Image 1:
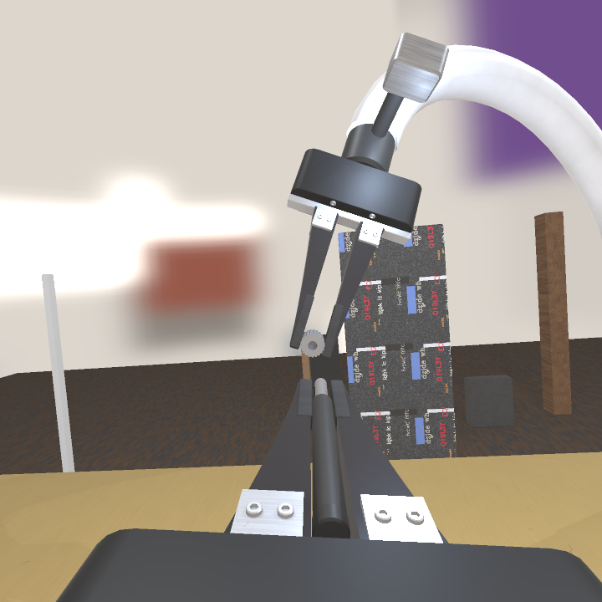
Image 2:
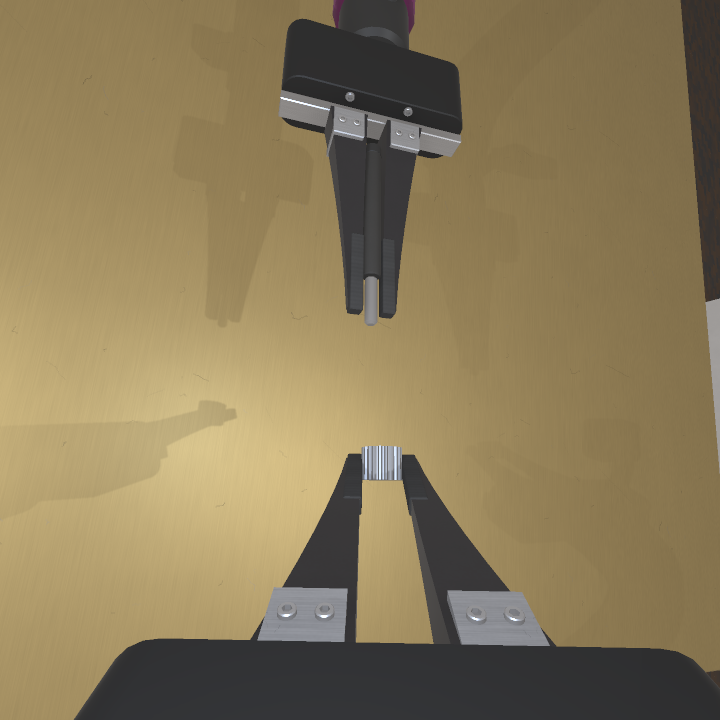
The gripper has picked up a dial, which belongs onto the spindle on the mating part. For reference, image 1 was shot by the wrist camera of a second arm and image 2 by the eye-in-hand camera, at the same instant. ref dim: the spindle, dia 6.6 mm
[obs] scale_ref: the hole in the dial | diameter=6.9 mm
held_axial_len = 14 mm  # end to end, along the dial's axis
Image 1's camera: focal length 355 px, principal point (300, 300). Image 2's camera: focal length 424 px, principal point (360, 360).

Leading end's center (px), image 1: (312, 345)
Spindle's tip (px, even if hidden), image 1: (320, 382)
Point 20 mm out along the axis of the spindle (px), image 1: (319, 370)
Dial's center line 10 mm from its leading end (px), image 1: (312, 341)
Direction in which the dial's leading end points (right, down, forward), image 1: [-0.03, 0.16, -0.99]
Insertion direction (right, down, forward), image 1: [-0.03, 0.16, -0.99]
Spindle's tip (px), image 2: (370, 324)
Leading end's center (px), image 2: (381, 447)
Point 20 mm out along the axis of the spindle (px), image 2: (370, 363)
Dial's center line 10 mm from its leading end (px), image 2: (381, 470)
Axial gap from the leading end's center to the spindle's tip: 60.6 mm
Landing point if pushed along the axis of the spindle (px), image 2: (381, 322)
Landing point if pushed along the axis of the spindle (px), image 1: (313, 375)
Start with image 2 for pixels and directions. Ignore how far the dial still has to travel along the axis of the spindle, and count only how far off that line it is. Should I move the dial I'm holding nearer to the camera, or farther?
I should move it farther.
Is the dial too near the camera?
Yes
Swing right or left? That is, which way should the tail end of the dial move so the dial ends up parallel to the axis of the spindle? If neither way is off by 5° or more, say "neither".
neither
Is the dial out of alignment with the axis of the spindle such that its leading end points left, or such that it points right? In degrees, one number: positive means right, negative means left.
0
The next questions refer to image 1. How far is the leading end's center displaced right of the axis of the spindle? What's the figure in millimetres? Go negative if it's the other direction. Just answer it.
-4.1
